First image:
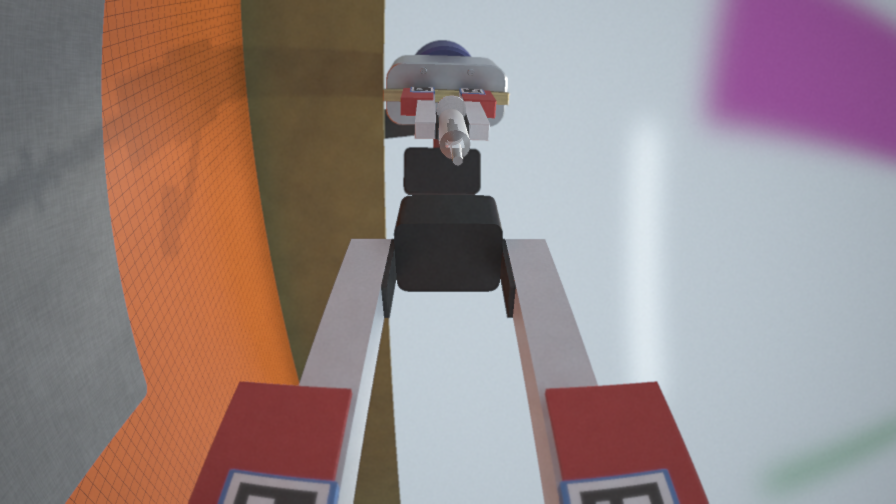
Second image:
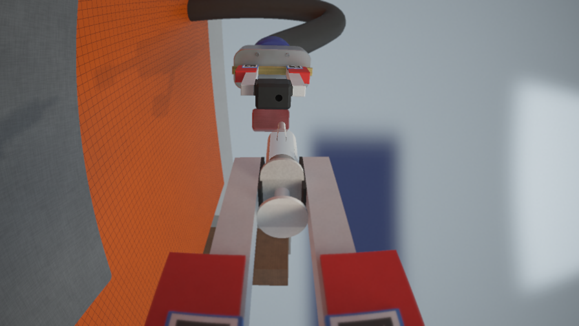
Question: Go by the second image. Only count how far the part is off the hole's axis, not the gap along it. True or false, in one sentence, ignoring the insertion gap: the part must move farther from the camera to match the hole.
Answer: True, it must move farther from the camera.

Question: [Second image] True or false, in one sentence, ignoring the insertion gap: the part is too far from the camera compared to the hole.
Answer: False, it is not too far from the camera.

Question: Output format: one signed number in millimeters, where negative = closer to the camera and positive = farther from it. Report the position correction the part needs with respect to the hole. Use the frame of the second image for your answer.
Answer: 0.8

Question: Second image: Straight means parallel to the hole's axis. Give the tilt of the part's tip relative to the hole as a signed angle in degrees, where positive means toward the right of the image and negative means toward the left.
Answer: +2°

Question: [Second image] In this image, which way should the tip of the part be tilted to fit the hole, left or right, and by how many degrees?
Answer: Left, 2 degrees
